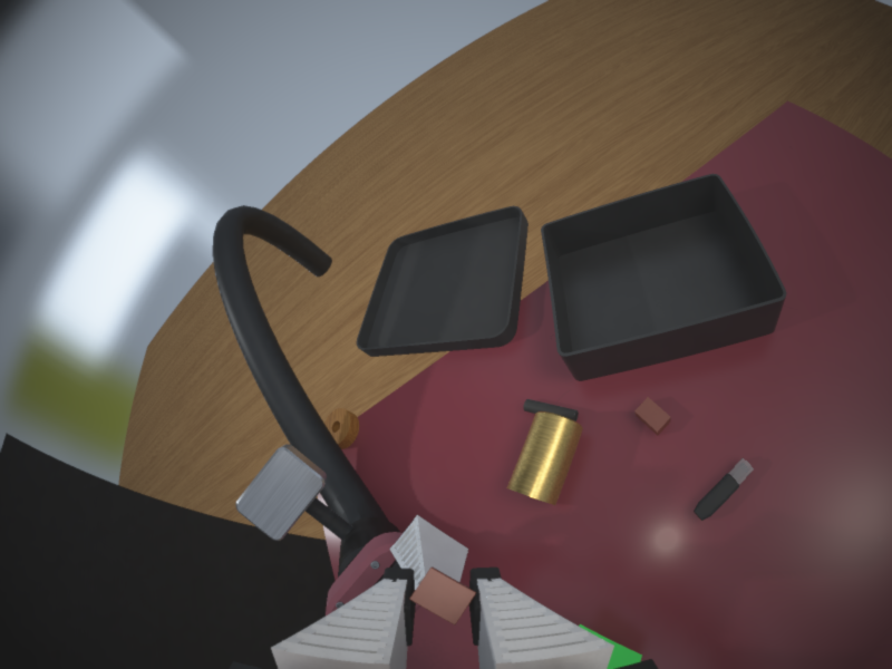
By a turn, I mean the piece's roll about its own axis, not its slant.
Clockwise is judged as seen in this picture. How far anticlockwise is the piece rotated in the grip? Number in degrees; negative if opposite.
-32
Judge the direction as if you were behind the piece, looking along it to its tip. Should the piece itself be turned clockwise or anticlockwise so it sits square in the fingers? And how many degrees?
32° anticlockwise
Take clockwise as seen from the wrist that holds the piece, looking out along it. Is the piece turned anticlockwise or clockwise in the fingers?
clockwise
